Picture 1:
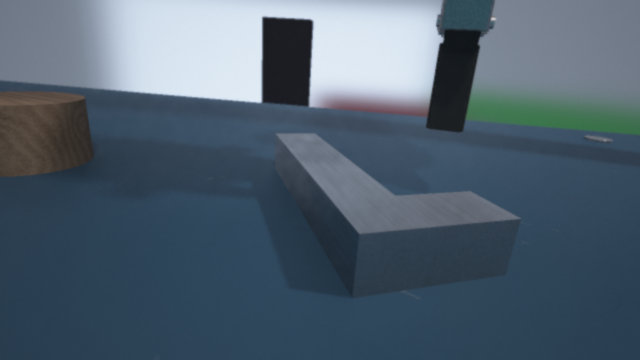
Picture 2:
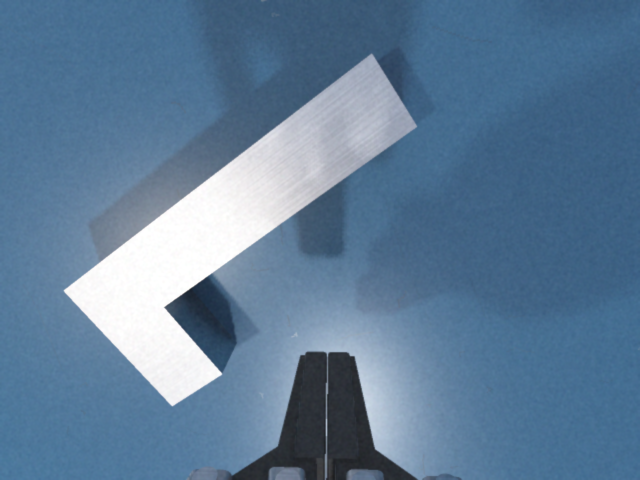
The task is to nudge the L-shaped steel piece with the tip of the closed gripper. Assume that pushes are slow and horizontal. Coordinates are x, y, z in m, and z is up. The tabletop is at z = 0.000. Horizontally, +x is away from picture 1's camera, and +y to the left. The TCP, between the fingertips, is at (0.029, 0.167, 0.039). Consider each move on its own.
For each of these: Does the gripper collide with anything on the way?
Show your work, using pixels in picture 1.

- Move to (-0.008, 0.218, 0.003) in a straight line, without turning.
Path of the gripper's tip: (444, 127) to (335, 221)
Height above the table: 0.039 m to 0.003 m
After 0.043 m, a finger hits the L-shaped steel piece at (364, 173).
Answer: Yes.

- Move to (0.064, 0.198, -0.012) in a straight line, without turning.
Path of the gripper's tip: (444, 127) to (361, 194)
Height above the table: 0.039 m to -0.012 m
After 0.052 m, a finger hits the table at (362, 182).
Answer: Yes.
